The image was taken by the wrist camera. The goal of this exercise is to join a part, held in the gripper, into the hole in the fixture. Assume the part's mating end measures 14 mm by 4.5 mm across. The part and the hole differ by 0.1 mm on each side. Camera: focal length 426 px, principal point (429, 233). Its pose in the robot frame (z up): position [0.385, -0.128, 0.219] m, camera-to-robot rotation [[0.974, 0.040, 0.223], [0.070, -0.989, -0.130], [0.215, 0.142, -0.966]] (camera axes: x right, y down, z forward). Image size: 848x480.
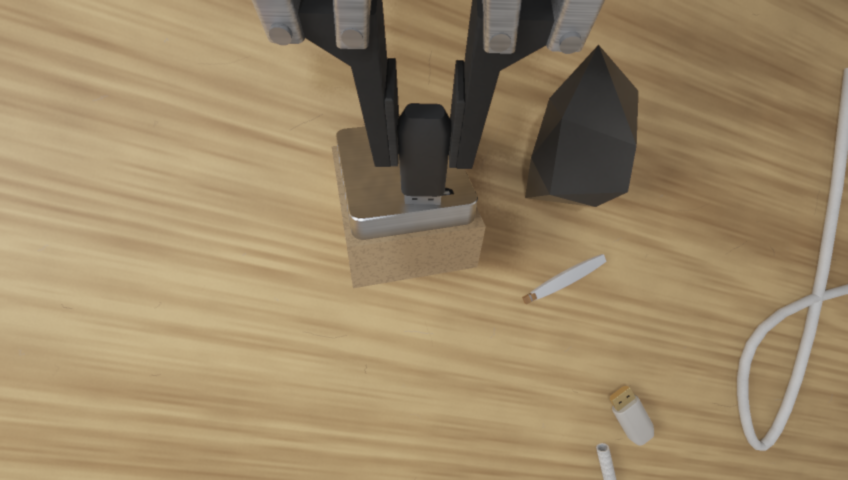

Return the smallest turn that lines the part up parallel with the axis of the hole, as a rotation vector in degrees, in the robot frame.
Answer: [-16, 0, -4]
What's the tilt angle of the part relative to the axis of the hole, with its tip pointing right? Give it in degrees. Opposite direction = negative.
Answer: 0
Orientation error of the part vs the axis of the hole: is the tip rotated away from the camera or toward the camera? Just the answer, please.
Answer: Away
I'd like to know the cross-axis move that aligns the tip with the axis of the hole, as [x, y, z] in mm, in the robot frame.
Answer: [5.9, 3.7, -3.1]
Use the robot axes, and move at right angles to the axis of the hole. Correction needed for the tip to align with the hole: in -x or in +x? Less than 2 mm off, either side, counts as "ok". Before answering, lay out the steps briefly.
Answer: Move right ≈ 5.1 mm, along [0.98, 0.01, 0.22]
Move away from the camera ≈ 5.6 mm, along [0.16, 0.64, -0.75]
x: 5.1 × 0.98 + 5.6 × 0.16 = 5.9 mm
Answer: +x
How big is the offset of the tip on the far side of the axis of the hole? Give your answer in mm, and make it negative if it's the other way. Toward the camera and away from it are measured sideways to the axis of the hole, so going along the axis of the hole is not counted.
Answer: -5.6
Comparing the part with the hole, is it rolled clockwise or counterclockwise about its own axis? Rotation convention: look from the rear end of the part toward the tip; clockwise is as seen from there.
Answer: Clockwise
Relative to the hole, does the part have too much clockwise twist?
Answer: Yes.
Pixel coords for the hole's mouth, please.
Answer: (436, 192)
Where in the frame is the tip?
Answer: (422, 199)
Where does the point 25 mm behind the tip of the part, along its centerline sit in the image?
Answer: (423, 162)
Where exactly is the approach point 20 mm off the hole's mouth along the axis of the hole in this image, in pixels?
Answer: (439, 152)
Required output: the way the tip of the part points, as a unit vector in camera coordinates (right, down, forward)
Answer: [-0.03, 0.43, 0.90]
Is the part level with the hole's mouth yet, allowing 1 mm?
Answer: Yes
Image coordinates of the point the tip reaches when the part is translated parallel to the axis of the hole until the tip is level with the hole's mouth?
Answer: (422, 201)
